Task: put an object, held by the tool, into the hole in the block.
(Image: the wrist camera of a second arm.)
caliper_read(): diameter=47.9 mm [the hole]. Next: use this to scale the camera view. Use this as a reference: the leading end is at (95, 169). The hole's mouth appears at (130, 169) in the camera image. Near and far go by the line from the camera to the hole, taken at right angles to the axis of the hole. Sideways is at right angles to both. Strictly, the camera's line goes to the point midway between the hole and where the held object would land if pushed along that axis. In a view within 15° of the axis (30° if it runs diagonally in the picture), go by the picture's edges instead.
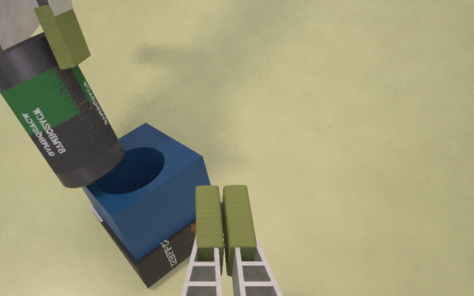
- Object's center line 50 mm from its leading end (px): (53, 99)
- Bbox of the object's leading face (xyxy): [67, 152, 123, 188]
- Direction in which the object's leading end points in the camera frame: [0.38, 0.80, 0.46]
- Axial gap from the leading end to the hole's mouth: 7.9 mm
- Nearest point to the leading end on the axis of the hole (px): (126, 159)
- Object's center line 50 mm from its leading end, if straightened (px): (58, 102)
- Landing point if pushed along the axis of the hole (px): (100, 178)

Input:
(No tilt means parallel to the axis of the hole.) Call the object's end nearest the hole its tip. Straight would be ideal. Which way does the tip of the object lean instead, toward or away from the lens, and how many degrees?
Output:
Toward the lens, 11.8°

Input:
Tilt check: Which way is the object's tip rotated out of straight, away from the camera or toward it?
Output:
The tip is rotated 11.8° toward the camera.

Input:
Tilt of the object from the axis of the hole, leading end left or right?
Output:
Right

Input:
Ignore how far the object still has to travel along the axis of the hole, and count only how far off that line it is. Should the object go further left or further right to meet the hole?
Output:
right

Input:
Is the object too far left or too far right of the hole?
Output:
left
